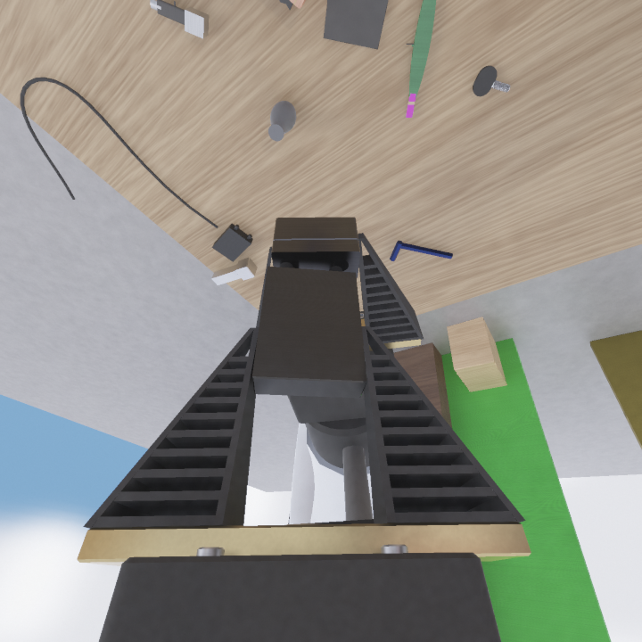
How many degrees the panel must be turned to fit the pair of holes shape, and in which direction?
6° counterclockwise
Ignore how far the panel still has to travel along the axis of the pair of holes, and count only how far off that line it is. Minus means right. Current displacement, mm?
2 mm
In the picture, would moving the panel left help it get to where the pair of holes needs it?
No
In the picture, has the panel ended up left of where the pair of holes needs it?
Yes
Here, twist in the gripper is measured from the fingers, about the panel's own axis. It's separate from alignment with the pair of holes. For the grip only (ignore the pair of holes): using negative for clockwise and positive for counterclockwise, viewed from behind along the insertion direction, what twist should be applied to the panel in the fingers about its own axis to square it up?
6°
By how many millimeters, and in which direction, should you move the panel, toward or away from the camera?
1 mm toward the camera
